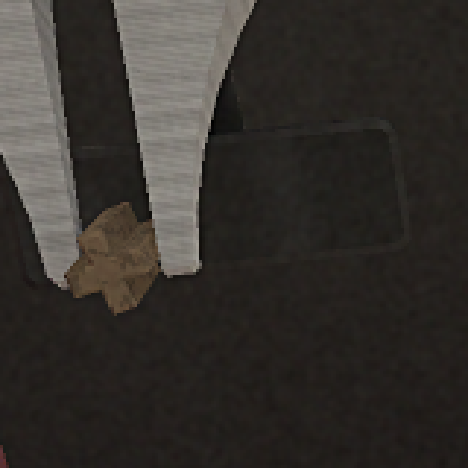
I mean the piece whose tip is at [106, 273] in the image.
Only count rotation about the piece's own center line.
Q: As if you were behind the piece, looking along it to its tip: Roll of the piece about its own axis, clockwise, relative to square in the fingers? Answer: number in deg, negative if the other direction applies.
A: +14

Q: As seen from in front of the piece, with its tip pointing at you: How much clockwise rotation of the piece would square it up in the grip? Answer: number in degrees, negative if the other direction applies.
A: +14

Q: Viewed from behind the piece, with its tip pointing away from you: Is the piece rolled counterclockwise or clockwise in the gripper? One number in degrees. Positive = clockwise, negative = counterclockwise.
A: +14
